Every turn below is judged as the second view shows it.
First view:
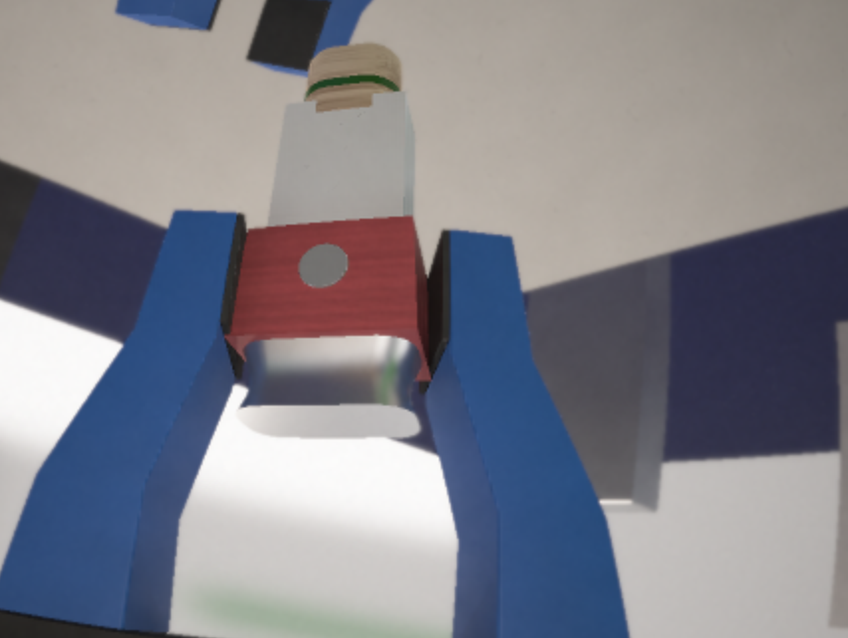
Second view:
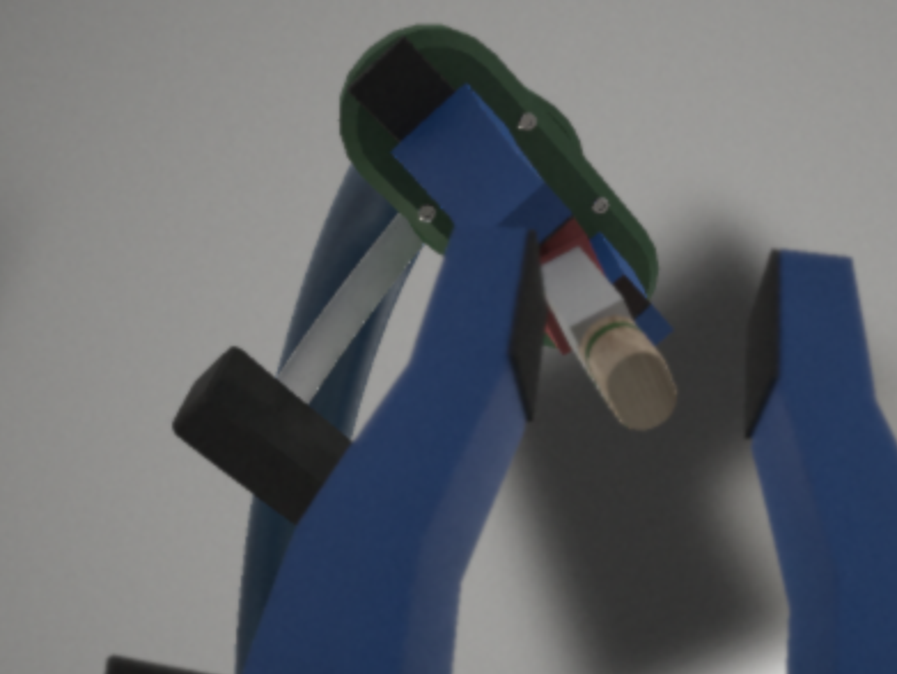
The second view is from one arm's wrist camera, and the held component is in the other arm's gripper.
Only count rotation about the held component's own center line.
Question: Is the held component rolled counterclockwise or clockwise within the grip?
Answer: clockwise
